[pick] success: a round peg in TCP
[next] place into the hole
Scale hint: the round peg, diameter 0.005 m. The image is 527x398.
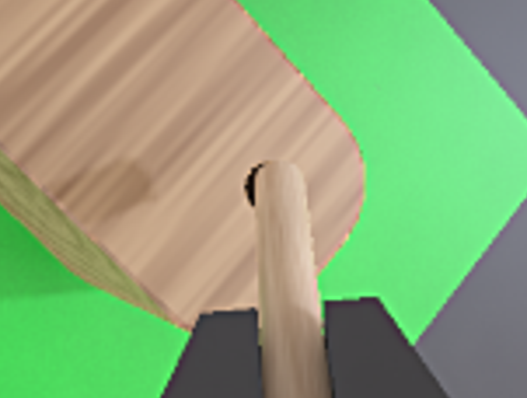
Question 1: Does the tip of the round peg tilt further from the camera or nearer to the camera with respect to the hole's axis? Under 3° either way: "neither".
Further
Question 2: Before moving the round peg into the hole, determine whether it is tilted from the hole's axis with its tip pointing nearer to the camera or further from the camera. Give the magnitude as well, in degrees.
Further, 19°
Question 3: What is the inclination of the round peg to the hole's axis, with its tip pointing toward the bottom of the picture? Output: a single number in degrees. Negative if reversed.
-26
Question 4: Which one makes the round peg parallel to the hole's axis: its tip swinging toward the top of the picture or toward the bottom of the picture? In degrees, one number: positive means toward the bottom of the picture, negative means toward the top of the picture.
26
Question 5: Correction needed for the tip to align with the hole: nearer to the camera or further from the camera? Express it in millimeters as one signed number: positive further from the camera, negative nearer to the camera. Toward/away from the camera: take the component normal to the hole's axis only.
4
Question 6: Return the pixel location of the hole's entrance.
(268,187)
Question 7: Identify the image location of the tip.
(279,183)
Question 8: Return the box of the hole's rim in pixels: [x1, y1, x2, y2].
[245, 163, 289, 211]
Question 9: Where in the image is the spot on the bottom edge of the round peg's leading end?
(274,205)
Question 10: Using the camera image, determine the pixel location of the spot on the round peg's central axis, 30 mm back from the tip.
(294,361)
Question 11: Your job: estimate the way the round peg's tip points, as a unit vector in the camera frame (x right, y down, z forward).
[-0.07, -0.32, 0.95]
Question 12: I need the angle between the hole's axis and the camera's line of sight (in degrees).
25°
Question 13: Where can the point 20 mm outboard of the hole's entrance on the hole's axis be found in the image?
(355,200)
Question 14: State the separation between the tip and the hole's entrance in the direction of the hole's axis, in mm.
12 mm
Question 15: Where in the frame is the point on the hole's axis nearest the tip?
(315,194)
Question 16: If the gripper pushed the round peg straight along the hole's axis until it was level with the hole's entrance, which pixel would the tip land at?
(233,176)
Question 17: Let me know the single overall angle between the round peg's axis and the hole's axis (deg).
32°
